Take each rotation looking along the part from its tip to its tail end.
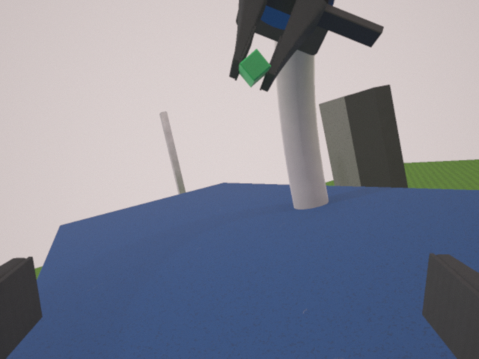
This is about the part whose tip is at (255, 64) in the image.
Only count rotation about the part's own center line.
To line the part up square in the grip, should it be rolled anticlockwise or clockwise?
Anticlockwise
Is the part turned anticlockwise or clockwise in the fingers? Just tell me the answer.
Clockwise
